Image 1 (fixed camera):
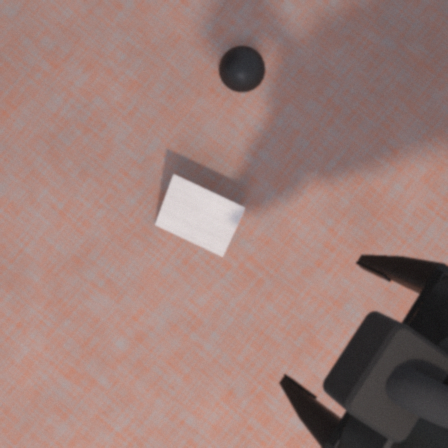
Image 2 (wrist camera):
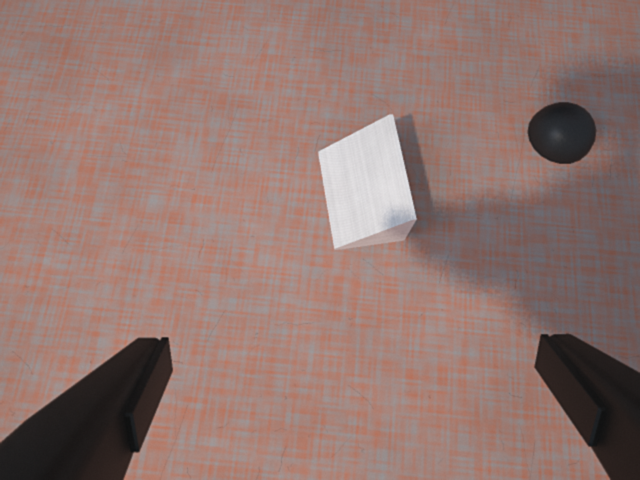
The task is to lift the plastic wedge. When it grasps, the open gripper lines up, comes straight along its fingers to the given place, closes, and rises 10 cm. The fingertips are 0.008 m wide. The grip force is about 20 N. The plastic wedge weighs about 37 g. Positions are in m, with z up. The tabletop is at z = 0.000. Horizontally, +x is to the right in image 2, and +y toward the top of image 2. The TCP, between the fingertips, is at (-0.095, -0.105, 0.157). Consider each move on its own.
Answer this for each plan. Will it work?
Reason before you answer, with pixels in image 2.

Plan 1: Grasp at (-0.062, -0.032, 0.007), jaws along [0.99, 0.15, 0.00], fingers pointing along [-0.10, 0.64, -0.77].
Open fingertips: (326, 244) and (455, 226)
Their height above the table: 0.007 m
Way in: clear.
The fingers overlap it by 0.007 m from their tips.
They only catch its edge, so the first finger pushes it aside.
Answer: No.

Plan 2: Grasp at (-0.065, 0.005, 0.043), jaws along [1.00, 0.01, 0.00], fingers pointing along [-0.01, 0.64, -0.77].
Open fingertips: (321, 140) and (465, 139)
Their height above the table: 0.043 m
Way in: clear.
Between the pads: nothing. They close 0.010 m short of it.
Answer: No.
